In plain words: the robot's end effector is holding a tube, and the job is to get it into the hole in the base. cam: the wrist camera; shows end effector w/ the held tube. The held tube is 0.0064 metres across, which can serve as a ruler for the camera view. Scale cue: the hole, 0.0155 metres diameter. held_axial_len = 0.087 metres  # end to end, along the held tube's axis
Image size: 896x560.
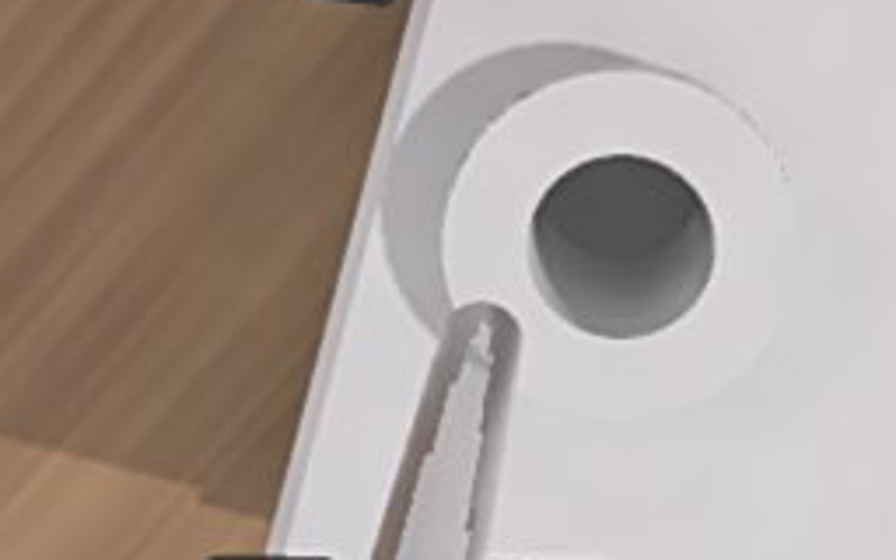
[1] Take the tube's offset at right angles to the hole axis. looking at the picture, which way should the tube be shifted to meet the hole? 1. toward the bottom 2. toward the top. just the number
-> 2
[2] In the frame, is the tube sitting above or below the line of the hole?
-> Below
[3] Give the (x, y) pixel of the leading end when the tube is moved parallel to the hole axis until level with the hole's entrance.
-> (491, 295)
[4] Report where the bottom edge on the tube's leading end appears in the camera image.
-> (482, 383)
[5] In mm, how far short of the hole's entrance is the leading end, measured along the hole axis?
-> Unclear from nearly end-on: about 13 to 33 mm. A side view would help.
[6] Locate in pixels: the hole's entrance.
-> (621, 247)
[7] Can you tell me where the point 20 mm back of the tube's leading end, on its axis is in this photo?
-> (463, 417)
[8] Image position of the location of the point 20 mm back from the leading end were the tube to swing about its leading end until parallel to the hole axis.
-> (464, 417)
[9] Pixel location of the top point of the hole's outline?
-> (620, 154)
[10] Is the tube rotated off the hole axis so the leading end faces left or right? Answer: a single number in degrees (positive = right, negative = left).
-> 0
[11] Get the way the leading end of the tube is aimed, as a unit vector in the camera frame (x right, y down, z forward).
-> [-0.05, -0.15, 0.99]
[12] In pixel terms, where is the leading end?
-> (481, 342)
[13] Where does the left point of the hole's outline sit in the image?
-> (526, 248)
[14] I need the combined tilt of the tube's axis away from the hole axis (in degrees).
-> 0°
